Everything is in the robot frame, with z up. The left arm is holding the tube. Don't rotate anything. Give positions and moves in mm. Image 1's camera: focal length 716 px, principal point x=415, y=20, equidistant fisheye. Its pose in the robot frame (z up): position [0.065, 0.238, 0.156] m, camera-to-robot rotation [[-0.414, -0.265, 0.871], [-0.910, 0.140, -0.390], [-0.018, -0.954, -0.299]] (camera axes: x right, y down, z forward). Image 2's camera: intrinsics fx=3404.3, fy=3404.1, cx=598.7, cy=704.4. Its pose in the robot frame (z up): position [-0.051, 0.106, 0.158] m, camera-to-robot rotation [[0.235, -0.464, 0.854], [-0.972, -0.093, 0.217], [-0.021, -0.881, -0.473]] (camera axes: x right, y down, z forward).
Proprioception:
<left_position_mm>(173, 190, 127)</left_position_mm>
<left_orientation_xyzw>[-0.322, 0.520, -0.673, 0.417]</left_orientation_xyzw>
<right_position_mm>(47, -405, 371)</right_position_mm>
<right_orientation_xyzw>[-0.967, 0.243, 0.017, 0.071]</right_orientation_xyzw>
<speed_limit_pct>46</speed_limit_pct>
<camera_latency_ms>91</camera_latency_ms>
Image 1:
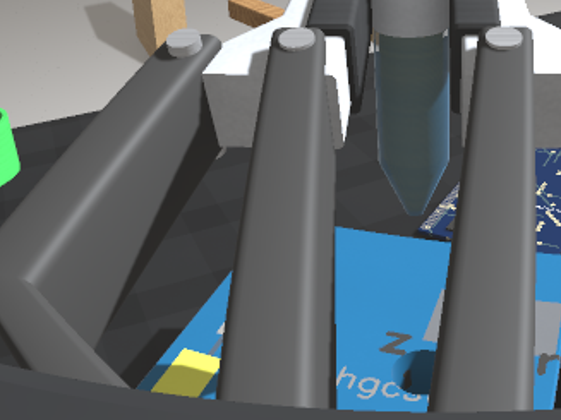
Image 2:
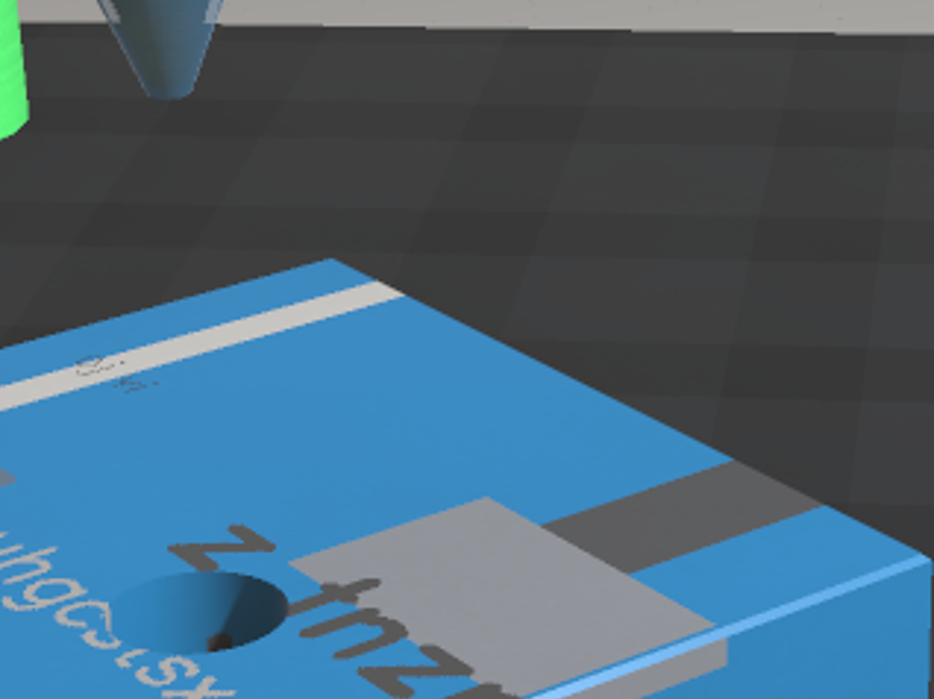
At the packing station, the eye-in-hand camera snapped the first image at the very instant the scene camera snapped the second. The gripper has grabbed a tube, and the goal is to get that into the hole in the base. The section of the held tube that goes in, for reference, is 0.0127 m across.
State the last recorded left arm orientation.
[-0.322, 0.520, -0.673, 0.417]
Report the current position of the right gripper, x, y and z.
(47, -405, 371)
